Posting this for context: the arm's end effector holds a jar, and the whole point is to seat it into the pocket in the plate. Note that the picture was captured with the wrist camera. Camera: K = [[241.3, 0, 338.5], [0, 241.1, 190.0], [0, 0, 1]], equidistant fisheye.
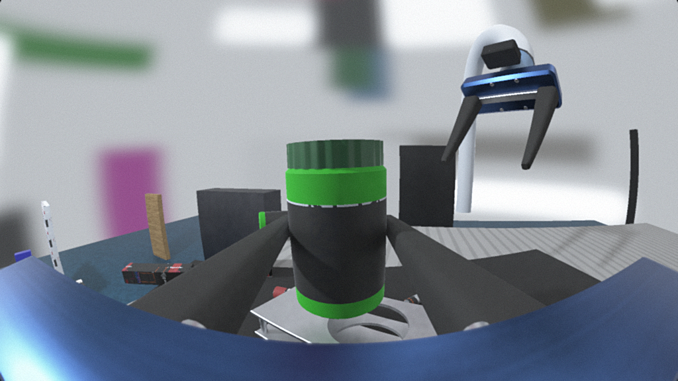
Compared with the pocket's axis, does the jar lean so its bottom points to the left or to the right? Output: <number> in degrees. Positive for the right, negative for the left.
1
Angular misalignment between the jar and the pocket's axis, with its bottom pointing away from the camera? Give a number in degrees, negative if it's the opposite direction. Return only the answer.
2
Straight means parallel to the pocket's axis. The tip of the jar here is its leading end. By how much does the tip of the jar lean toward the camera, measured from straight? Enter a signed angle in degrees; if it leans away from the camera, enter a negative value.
-2°
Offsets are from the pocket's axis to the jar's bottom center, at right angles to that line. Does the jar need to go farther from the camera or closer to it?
Farther from the camera, by 3.0 mm.
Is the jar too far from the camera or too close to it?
Too close to the camera, by 3.0 mm.
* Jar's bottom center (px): x=340, y=294
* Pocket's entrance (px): x=368, y=323
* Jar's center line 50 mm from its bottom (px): x=337, y=215
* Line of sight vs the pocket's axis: 52 deg
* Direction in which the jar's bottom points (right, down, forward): [0.03, 0.99, 0.15]
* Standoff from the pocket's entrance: 24.5 mm
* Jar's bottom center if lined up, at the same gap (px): x=369, y=292
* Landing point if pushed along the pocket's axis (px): x=340, y=325
